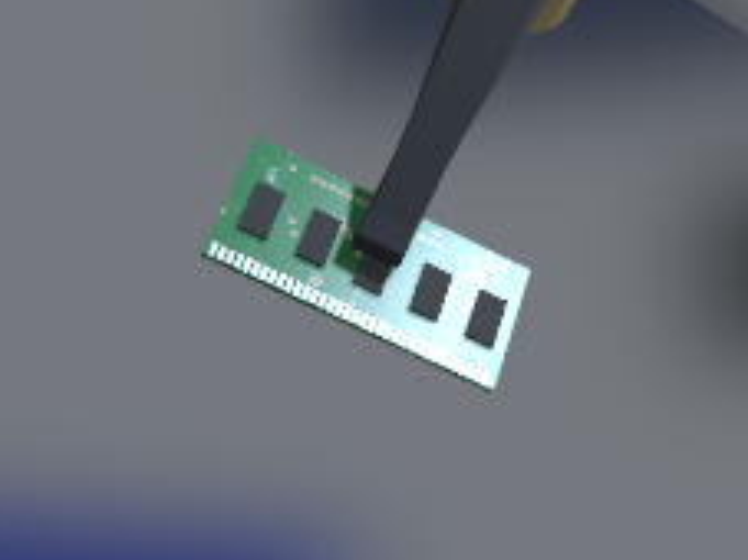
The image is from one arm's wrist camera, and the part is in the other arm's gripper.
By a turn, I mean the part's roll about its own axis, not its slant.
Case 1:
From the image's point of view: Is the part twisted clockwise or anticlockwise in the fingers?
clockwise
